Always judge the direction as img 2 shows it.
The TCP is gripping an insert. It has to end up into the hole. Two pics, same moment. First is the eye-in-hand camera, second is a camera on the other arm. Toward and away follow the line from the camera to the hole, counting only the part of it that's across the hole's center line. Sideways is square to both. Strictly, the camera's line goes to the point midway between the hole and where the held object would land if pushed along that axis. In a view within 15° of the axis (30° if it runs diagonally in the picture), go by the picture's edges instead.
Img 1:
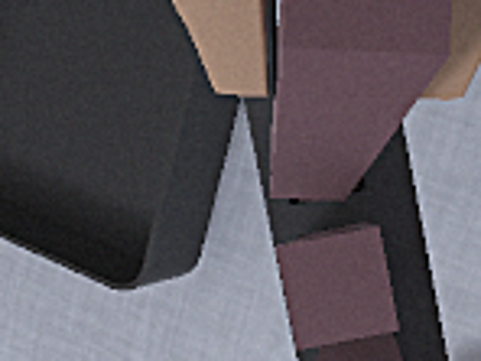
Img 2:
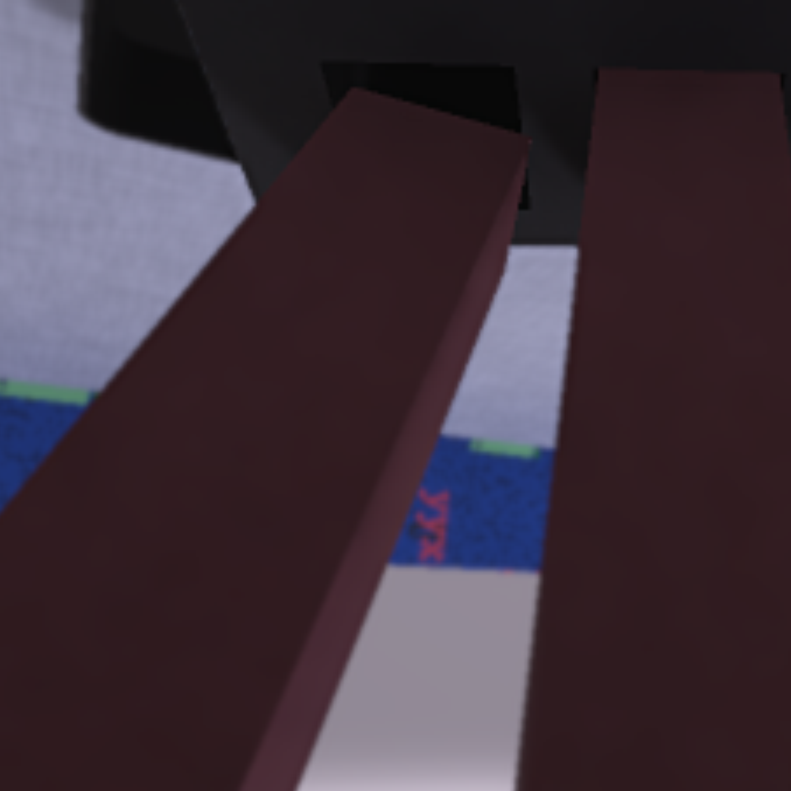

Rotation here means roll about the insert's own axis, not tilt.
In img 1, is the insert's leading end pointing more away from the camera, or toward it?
Away
